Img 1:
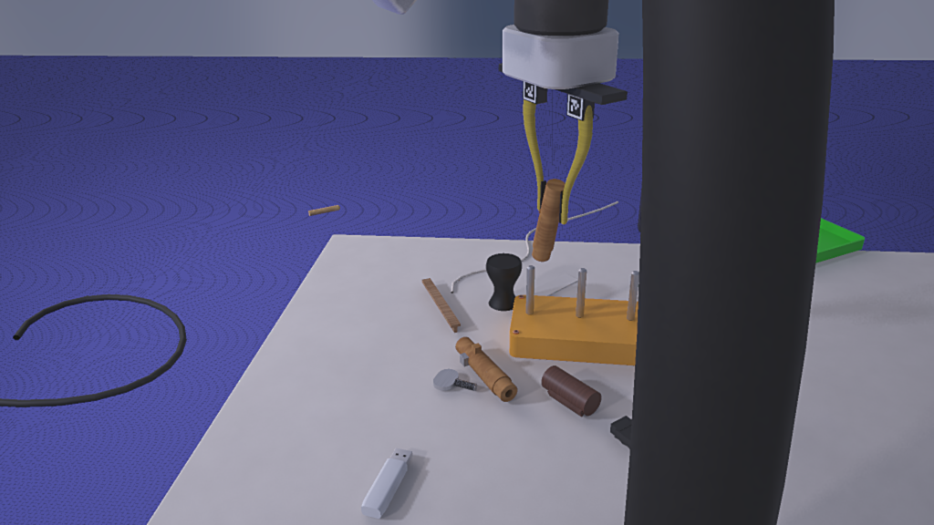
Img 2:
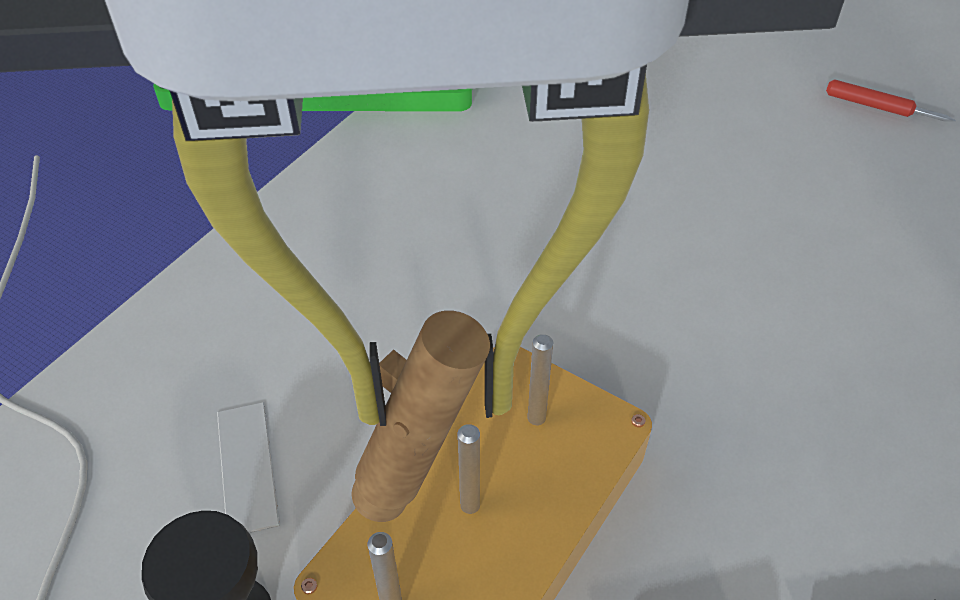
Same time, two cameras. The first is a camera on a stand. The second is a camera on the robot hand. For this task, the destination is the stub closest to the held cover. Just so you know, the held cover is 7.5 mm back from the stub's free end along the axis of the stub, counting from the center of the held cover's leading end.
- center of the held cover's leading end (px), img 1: (541, 255)
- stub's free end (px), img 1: (531, 266)
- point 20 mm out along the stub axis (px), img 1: (531, 244)
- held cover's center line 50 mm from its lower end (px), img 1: (551, 208)
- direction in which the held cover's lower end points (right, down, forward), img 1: [-0.08, 0.71, 0.70]
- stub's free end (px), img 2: (379, 541)
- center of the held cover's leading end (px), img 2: (379, 495)
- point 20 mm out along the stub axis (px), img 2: (372, 504)
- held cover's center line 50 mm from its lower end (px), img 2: (427, 397)
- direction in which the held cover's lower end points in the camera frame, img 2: [-0.30, 0.60, 0.74]
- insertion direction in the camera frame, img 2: [0.00, 0.66, 0.75]
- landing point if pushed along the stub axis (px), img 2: (381, 509)
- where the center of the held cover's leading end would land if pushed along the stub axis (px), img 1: (540, 263)
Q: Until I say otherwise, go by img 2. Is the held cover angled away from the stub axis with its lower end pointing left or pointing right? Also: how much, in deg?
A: left, 17 deg
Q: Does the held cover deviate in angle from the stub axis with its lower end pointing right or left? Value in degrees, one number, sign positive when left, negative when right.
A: 17
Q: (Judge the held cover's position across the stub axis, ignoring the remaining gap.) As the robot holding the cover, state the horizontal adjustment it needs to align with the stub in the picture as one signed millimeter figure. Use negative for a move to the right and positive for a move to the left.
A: +2 mm
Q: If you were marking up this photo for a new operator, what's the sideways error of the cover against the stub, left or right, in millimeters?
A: Right, 2 mm
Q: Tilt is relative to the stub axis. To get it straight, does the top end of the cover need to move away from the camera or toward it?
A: Away
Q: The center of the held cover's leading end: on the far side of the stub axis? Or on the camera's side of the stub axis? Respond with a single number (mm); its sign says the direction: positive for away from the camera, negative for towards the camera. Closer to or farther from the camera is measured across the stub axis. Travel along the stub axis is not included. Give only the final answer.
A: 9
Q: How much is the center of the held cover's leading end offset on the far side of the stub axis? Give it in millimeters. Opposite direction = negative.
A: 9
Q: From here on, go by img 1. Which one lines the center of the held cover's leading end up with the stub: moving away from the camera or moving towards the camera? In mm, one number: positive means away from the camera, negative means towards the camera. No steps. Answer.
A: -5
